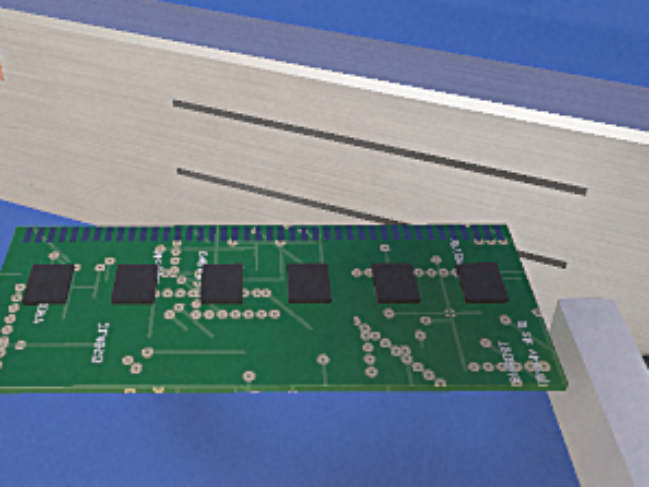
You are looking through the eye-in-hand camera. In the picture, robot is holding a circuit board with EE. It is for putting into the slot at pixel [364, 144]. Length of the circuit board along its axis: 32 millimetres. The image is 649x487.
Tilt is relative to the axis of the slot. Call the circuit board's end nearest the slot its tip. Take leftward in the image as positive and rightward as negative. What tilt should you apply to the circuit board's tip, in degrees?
-19.4°
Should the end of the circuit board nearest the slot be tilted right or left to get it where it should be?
right
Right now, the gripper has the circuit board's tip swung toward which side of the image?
Left
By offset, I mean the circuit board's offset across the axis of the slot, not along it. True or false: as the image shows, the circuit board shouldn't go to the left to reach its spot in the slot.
True
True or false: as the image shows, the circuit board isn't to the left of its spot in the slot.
False
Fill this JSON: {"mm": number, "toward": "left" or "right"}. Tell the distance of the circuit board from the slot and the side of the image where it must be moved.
{"mm": 11.7, "toward": "right"}
